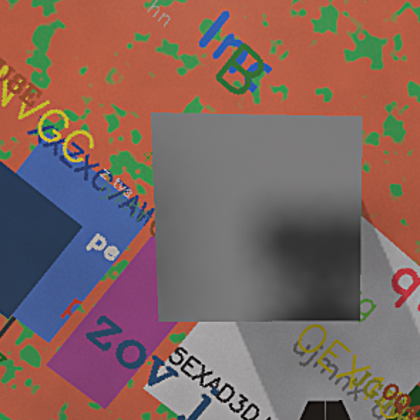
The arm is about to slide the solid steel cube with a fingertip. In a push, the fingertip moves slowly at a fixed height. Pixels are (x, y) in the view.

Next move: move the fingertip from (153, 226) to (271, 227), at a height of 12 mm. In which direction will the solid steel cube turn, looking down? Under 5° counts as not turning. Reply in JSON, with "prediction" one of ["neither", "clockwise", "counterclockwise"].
{"prediction": "neither"}
